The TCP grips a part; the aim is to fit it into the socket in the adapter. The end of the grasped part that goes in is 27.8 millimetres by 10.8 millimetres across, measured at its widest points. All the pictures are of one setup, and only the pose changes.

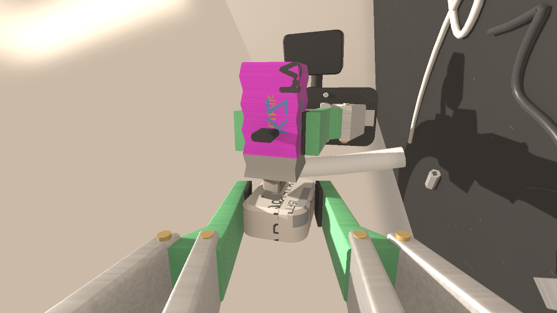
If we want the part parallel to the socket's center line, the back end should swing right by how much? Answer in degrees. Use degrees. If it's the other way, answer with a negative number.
0.0
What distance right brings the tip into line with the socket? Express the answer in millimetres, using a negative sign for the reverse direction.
-0.9
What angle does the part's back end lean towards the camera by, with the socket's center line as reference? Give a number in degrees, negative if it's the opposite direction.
4.5
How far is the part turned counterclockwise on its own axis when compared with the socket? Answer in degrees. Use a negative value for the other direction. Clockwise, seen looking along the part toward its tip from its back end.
0.0
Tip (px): (277, 182)
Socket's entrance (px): (275, 189)
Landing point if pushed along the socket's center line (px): (277, 188)
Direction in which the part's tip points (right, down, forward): [-0.01, 0.96, 0.29]

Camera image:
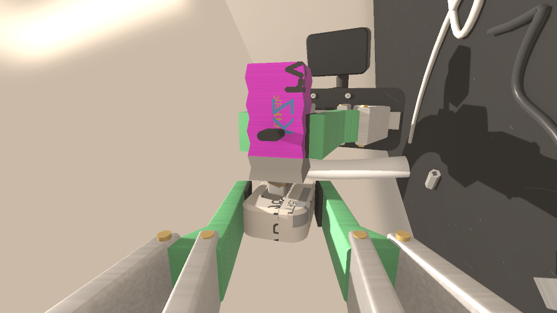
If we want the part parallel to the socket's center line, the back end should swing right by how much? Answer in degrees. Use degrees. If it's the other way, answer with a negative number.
0.3
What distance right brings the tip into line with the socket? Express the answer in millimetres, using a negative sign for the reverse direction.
-3.7
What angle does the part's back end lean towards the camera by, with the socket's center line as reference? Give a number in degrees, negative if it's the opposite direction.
-0.1
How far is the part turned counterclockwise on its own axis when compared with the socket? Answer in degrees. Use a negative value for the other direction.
0.6
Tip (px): (282, 186)
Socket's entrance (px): (275, 189)
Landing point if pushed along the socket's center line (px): (282, 190)
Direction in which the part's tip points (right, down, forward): [0.00, 0.98, 0.22]

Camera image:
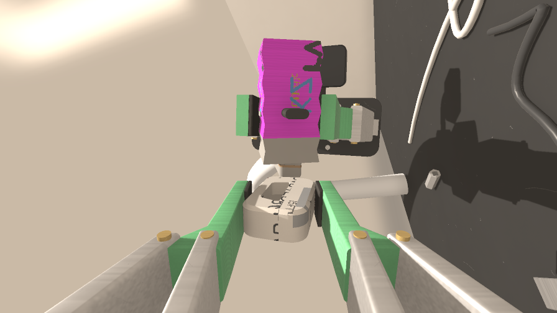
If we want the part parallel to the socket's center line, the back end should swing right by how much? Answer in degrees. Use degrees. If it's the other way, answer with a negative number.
0.0
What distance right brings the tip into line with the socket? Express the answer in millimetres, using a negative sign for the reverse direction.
-5.8
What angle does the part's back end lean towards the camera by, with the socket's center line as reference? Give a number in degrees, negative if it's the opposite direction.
0.0
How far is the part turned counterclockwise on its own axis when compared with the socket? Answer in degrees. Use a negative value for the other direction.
24.1
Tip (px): (286, 170)
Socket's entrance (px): (275, 189)
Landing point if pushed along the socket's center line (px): (285, 190)
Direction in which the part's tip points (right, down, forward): [0.00, 0.98, 0.22]

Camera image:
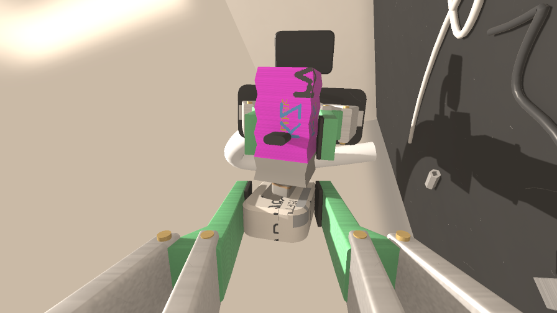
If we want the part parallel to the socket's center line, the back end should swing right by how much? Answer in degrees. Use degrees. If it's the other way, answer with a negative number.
-2.1
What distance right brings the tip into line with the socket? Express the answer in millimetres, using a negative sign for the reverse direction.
-6.1
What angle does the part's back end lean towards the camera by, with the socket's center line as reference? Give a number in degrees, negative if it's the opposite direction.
2.0
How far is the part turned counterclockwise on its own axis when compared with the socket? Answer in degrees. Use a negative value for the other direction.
-2.5
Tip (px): (286, 187)
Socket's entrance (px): (275, 189)
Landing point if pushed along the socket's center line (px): (286, 188)
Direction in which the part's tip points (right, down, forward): [-0.04, 0.97, 0.25]

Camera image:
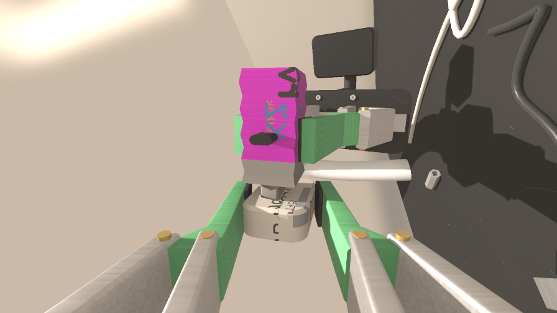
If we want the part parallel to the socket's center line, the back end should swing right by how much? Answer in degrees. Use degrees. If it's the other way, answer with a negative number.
-0.4
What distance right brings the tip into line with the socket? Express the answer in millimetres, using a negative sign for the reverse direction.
0.0
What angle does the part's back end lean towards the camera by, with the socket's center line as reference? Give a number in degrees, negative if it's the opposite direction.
-0.4
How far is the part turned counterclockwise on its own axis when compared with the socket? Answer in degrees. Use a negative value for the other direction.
0.0
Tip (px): (275, 189)
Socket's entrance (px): (275, 189)
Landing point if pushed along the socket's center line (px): (275, 190)
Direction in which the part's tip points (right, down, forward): [-0.01, 0.98, 0.21]

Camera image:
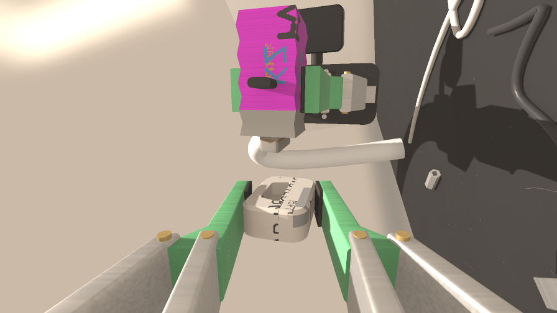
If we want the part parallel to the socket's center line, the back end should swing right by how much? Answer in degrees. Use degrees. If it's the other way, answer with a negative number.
0.0
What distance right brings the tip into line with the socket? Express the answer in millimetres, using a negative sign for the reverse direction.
0.0
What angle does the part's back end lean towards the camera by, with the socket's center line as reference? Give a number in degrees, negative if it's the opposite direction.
0.0
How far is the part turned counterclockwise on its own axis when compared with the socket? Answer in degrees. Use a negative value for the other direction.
0.0
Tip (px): (275, 147)
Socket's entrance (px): (275, 189)
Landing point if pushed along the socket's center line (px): (275, 189)
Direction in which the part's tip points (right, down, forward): [0.00, 0.98, 0.22]

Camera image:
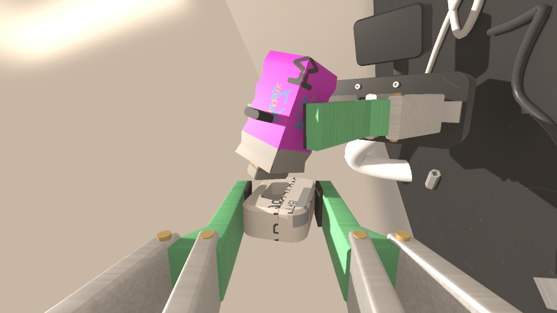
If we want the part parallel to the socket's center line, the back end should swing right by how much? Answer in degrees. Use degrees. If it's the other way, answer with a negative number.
-19.0
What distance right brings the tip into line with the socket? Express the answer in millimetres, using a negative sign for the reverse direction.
5.6
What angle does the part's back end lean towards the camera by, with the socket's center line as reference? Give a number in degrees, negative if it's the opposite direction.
-0.2
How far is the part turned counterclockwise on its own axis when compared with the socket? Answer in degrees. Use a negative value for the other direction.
-26.9
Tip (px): (266, 175)
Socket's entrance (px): (275, 189)
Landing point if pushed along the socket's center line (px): (266, 188)
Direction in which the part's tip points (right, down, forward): [-0.33, 0.93, 0.18]

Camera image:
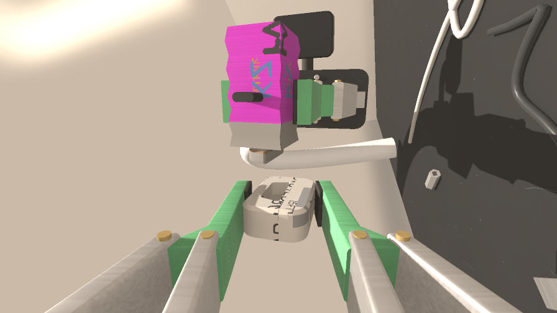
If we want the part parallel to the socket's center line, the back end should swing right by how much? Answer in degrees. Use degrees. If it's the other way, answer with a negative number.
0.0
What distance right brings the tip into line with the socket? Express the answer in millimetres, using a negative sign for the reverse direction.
4.9
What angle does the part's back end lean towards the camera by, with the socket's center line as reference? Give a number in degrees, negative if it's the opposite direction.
0.0
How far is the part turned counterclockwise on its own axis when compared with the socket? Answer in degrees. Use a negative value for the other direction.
-5.4
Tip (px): (266, 157)
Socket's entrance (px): (275, 189)
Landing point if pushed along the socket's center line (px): (267, 189)
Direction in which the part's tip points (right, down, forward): [0.00, 0.98, 0.22]
